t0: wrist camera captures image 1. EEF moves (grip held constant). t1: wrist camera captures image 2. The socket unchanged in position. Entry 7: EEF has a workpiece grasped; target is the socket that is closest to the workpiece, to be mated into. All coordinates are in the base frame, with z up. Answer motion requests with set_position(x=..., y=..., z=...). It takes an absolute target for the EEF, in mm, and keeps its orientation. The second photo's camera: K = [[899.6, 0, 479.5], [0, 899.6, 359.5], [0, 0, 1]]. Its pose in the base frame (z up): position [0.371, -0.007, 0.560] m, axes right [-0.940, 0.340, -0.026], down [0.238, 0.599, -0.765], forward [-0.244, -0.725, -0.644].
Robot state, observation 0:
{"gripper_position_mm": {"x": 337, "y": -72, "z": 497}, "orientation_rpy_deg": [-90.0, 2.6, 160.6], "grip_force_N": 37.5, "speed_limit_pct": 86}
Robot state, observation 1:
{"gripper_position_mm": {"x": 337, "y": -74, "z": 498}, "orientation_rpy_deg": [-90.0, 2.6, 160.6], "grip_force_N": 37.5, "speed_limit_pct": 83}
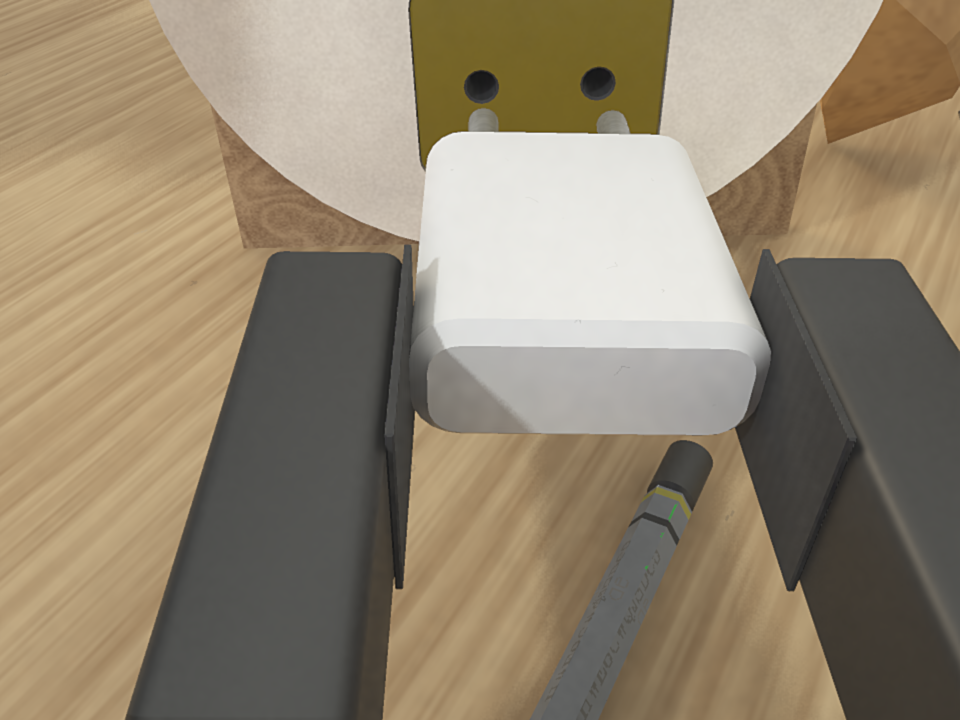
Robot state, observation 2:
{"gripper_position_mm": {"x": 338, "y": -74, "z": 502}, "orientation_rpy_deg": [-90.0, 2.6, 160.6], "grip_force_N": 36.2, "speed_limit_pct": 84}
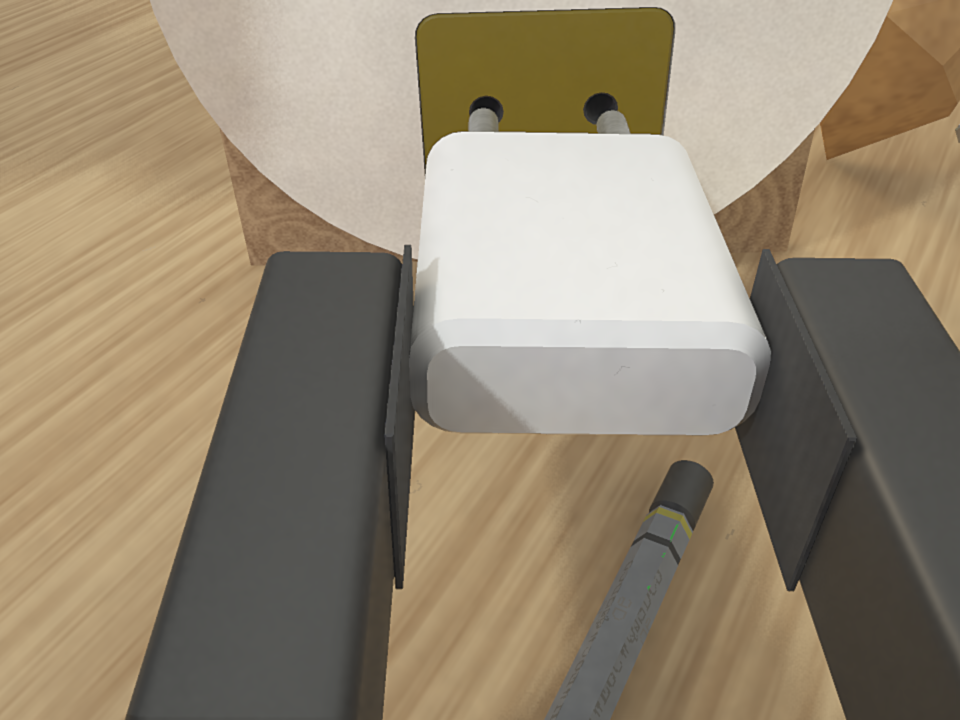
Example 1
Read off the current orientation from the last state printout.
[-90.0, 2.6, 160.6]
